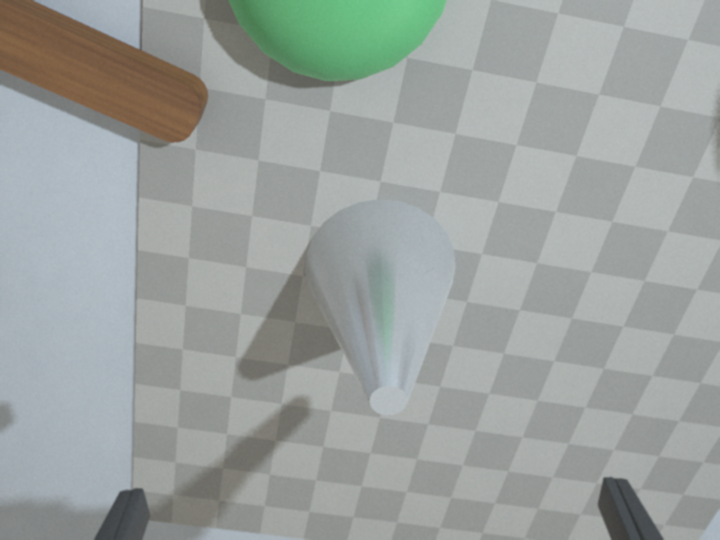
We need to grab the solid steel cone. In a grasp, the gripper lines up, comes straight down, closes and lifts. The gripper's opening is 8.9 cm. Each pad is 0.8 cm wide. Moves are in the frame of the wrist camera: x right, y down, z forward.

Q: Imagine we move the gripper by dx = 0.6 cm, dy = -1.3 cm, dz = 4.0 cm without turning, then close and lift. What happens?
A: It's held firmly, and lifts cleanly.

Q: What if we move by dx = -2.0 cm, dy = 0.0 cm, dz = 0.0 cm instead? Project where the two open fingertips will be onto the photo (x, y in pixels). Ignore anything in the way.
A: (47, 500) and (498, 489)
